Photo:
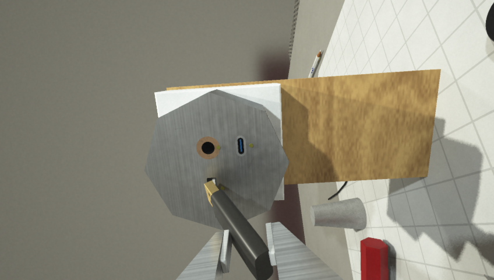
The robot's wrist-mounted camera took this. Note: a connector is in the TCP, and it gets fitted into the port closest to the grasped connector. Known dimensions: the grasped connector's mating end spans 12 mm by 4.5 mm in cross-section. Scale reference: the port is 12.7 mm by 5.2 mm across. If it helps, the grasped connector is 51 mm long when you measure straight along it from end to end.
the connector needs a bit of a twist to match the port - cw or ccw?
cw
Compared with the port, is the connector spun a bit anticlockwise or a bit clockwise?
anticlockwise
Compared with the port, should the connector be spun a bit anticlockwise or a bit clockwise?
clockwise
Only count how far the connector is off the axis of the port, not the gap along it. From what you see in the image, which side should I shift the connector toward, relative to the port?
The right
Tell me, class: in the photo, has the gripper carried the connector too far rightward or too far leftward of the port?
It has carried it too far leftward.
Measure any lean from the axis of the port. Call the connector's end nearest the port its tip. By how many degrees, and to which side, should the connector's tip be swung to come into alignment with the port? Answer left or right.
33 degrees, right
